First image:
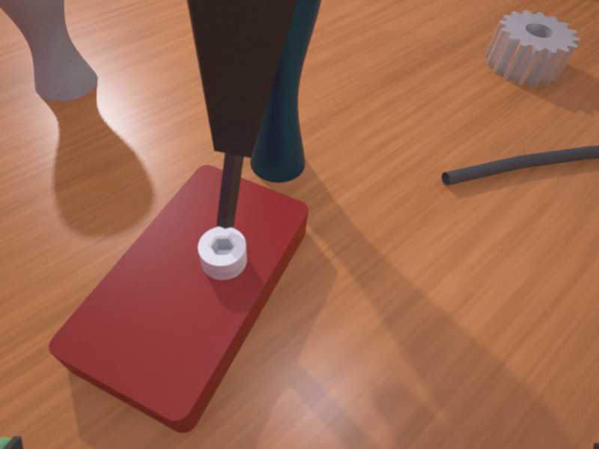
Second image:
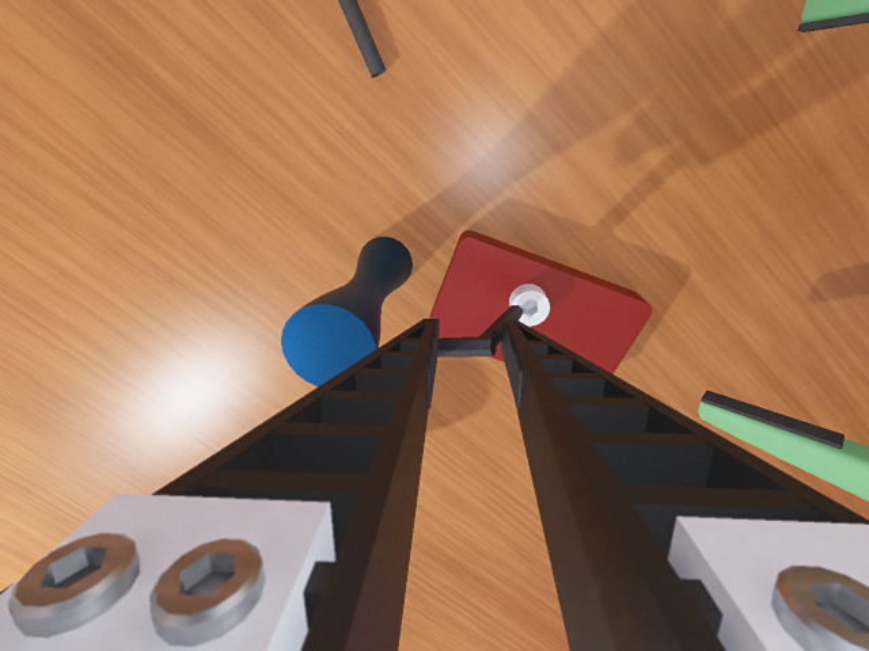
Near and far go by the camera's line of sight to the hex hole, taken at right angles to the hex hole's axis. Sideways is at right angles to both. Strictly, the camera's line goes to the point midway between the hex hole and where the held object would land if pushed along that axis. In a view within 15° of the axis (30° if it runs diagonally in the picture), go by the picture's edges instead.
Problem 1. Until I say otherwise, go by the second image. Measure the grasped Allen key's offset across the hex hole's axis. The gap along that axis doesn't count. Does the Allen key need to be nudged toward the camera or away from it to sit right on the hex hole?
Away from it

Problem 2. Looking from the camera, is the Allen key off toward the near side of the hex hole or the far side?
Near side

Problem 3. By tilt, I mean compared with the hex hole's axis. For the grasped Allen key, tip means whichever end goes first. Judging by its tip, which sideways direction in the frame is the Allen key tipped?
Right

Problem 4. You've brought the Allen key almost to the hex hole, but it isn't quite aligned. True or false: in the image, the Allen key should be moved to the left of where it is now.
False

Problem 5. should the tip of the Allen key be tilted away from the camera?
no

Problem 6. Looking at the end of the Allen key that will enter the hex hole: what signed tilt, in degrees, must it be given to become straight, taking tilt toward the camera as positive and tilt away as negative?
13°

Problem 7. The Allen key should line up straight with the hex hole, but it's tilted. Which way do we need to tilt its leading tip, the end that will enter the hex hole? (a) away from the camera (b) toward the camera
b
